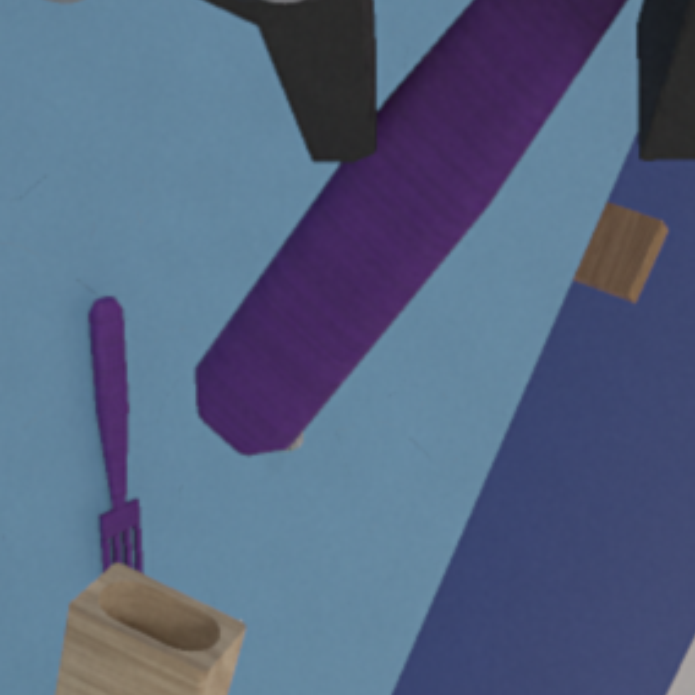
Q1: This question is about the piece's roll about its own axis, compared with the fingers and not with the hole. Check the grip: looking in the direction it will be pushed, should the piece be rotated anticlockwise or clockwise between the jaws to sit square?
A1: It should be rotated anticlockwise between the jaws.
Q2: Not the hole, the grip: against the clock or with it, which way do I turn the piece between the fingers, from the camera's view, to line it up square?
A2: against
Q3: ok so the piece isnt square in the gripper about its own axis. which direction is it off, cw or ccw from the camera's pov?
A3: cw
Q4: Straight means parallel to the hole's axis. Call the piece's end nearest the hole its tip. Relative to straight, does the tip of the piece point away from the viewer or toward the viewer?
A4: away
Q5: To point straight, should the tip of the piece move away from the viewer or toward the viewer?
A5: toward
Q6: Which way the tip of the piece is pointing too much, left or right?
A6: It points too much to the left.
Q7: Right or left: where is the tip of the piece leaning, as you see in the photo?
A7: left
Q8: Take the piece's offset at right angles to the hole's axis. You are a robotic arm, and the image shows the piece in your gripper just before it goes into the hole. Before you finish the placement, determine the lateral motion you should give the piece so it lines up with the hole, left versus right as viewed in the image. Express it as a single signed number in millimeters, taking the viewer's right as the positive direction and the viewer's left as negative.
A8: -2.7 mm
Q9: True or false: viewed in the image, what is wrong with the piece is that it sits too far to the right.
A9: True
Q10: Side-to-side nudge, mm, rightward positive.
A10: -2.7 mm
